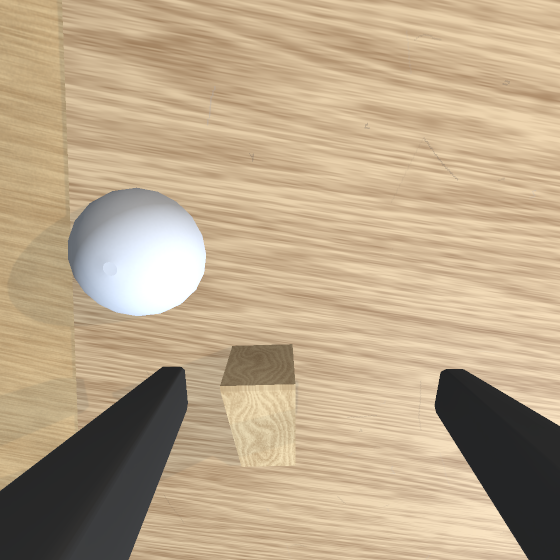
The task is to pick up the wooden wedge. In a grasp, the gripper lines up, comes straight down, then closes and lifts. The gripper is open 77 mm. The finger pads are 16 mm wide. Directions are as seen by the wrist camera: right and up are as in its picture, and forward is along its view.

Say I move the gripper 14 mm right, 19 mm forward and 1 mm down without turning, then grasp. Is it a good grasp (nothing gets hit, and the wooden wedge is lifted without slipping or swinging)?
No.
